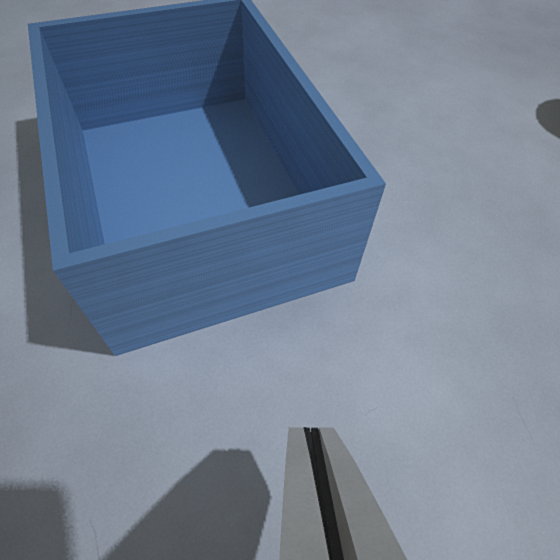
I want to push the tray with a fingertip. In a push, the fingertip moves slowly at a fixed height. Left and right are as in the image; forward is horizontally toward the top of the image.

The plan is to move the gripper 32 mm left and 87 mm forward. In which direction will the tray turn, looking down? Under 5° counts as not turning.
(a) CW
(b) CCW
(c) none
c
